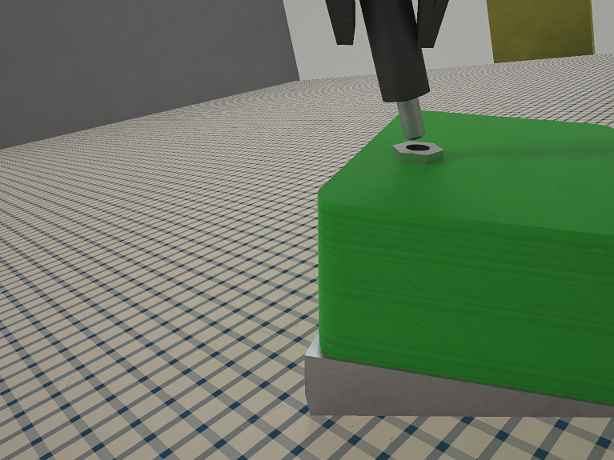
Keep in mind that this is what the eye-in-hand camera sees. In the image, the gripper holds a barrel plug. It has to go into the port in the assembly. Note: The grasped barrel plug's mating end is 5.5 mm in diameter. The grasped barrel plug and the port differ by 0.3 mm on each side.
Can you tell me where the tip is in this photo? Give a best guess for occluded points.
(415, 137)

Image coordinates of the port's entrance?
(417, 147)

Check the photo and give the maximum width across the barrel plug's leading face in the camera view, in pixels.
15 px

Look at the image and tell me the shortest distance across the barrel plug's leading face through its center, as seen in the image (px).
4 px

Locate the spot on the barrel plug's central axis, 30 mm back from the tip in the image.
(389, 17)

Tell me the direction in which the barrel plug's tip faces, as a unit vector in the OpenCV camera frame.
[0.21, 0.93, 0.29]

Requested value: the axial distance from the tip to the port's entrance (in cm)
0.25 cm

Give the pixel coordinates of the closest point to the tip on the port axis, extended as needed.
(418, 138)

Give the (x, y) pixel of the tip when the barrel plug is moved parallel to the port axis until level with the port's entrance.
(415, 147)

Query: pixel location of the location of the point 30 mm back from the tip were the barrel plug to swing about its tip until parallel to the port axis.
(421, 14)

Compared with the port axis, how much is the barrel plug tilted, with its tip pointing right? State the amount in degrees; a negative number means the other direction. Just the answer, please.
14.4

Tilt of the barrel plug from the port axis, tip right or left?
right
